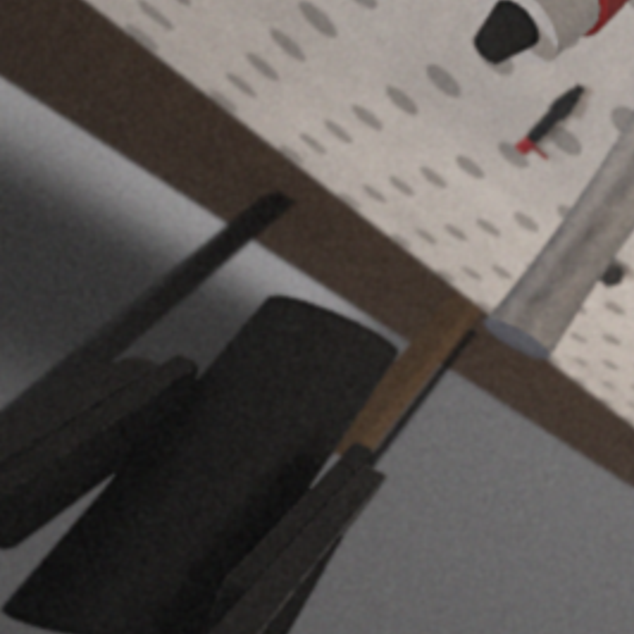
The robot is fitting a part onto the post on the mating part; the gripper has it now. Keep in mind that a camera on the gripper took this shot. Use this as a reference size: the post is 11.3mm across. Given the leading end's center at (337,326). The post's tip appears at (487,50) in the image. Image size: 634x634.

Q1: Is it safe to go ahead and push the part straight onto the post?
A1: No. Swing the part's back end 6° up in the image and 3° away from the camera, pivoting on its leading end. Move the part 9.5 mm up in the image and 32.3 mm towards the camera. Then slide it straight on.
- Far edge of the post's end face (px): (481,56)
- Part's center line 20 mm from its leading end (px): (225,475)
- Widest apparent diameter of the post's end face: 37 px
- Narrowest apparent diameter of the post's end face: 18 px
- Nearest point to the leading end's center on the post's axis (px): (288,225)
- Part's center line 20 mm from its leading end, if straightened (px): (204,467)
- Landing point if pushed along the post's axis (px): (465,189)
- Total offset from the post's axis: 33.7 mm
